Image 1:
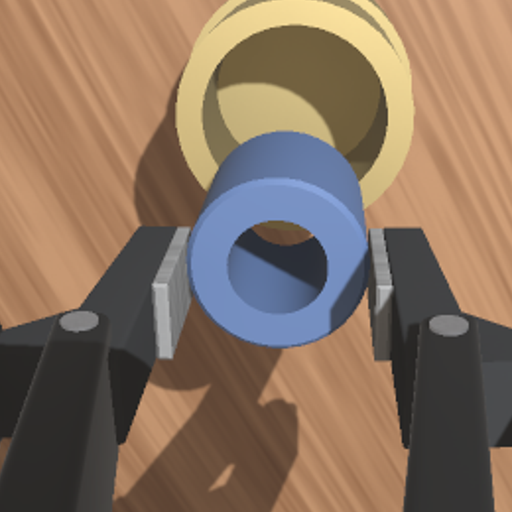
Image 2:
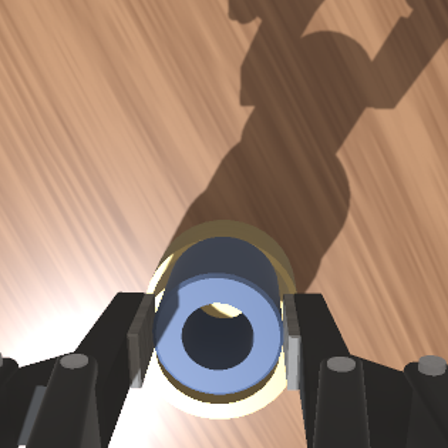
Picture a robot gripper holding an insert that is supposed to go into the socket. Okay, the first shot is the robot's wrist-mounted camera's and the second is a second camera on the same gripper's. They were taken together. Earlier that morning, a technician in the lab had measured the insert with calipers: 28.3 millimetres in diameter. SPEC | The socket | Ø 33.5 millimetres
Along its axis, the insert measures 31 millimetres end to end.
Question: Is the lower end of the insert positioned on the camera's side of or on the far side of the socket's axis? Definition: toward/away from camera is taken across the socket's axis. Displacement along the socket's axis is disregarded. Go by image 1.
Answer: Far side
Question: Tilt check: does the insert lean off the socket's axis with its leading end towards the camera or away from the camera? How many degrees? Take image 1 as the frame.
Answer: 0.0°
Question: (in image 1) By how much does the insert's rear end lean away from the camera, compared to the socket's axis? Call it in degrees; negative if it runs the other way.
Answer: 0.0
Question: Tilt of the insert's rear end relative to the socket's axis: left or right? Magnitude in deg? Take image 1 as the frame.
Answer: 0.0°
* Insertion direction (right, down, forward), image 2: [0.00, -0.28, 0.96]
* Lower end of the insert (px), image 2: (223, 290)
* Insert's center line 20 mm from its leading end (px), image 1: (280, 243)
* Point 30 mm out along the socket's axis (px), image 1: (288, 162)
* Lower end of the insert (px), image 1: (285, 205)
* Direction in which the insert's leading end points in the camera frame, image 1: [0.00, -0.29, 0.96]
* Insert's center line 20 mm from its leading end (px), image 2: (219, 319)
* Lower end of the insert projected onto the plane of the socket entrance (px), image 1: (285, 205)
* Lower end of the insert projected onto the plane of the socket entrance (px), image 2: (223, 289)
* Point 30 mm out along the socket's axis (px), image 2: (211, 403)
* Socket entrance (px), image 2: (217, 348)
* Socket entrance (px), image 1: (294, 117)
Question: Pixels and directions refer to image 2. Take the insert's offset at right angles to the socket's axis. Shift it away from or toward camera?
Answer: Away
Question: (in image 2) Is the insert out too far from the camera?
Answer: No
